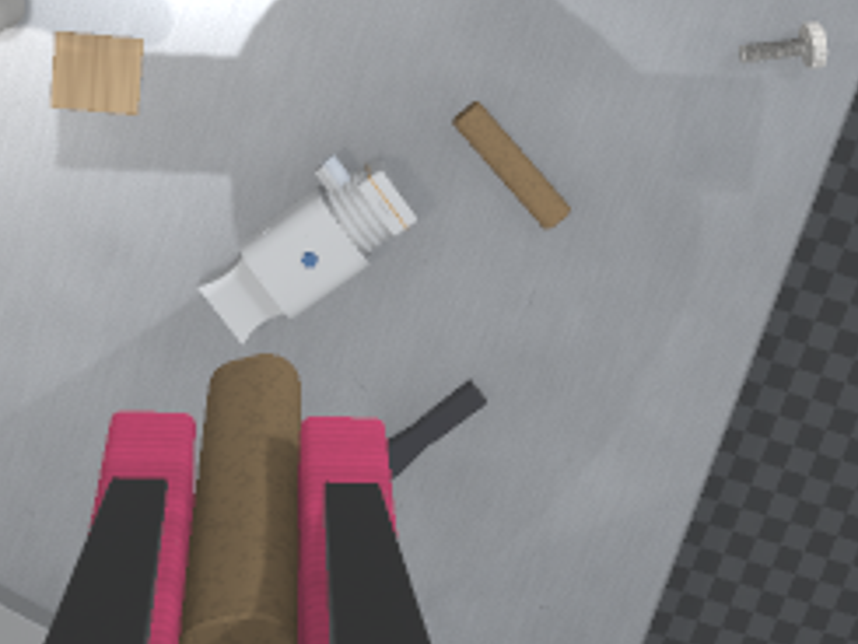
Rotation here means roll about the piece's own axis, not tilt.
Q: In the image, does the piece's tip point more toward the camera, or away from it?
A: away

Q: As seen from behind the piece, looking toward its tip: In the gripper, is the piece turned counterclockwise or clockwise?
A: counterclockwise
